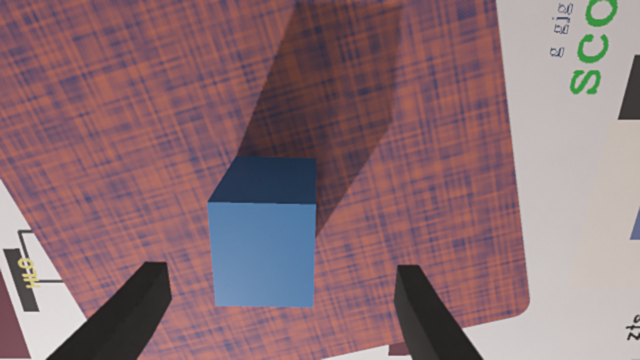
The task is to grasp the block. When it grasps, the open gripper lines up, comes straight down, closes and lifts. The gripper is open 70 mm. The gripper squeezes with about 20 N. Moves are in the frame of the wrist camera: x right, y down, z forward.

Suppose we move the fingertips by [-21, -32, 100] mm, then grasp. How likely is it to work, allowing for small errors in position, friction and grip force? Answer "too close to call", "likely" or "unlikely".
likely
